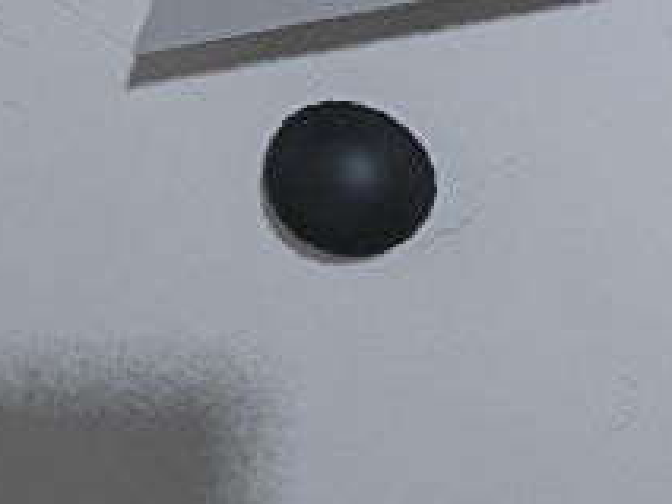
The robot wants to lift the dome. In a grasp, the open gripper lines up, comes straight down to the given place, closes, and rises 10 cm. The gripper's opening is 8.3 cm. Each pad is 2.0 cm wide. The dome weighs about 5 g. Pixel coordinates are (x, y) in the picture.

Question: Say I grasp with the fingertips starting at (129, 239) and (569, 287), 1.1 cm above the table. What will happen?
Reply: It slips out of the fingers as they lift.
